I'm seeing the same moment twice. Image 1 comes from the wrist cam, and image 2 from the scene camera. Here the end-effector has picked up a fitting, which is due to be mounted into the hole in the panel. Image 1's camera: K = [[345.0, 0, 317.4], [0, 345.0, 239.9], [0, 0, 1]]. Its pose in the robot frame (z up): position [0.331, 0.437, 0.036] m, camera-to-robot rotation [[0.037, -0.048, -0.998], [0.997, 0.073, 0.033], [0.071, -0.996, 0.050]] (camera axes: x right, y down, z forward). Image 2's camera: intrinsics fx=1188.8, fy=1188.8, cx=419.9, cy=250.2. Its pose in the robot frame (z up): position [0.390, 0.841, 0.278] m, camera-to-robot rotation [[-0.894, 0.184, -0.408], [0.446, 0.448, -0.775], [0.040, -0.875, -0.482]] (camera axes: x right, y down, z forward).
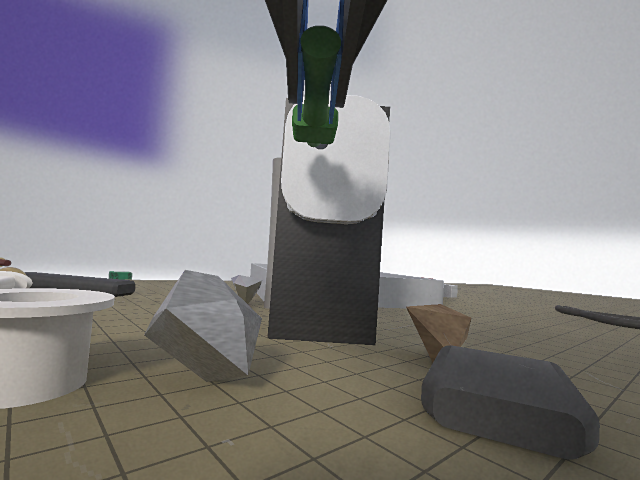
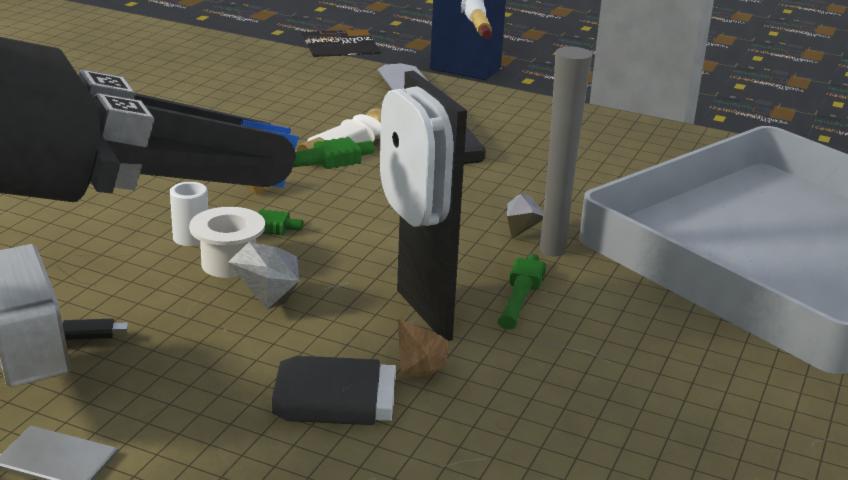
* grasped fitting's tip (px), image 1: (313, 140)
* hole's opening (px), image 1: (320, 141)
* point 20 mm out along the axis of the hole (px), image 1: (323, 122)
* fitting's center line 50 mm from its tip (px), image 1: (318, 68)
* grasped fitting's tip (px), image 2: (372, 147)
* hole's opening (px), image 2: (395, 139)
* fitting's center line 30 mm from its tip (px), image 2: (303, 158)
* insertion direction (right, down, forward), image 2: [0.89, -0.18, 0.41]
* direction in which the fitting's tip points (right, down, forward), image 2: [0.89, -0.18, 0.41]
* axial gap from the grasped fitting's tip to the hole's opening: 9 mm
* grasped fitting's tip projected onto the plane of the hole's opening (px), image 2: (392, 143)
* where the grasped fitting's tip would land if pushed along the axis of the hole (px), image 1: (313, 148)

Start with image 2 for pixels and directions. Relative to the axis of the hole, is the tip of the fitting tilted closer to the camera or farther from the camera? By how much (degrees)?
0 degrees

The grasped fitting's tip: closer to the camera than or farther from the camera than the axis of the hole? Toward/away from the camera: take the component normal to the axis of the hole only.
farther

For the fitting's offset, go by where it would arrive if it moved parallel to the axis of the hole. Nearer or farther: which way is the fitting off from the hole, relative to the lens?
Farther

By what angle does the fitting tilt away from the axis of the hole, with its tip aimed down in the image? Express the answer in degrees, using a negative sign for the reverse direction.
0

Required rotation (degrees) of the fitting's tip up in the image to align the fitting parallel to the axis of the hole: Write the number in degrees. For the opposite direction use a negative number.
0

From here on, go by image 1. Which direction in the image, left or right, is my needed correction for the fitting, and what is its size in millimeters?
Right, 3 mm

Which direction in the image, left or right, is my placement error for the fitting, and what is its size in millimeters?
Left, 3 mm
